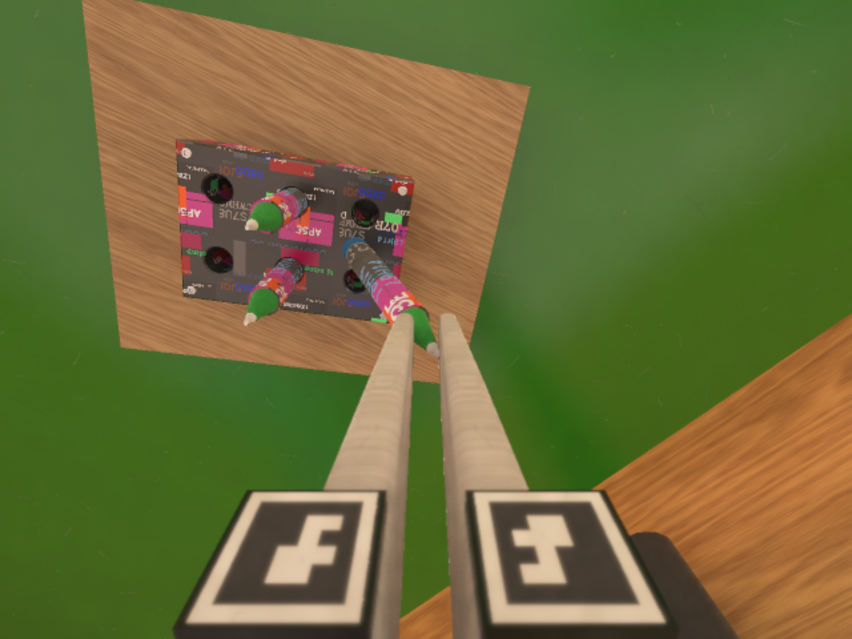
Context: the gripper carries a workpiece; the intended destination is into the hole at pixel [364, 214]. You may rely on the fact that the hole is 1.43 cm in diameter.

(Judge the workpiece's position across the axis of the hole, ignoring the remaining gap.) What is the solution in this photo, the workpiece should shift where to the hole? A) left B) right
B
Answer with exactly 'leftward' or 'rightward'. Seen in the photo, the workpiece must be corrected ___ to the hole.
rightward
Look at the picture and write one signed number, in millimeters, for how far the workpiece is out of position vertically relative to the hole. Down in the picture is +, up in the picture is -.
+17.9 mm
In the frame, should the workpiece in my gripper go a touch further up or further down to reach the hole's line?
up
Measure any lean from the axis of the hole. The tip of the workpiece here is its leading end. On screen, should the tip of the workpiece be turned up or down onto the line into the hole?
down
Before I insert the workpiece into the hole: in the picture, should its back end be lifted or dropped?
Lifted
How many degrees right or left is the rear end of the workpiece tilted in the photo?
18° right.
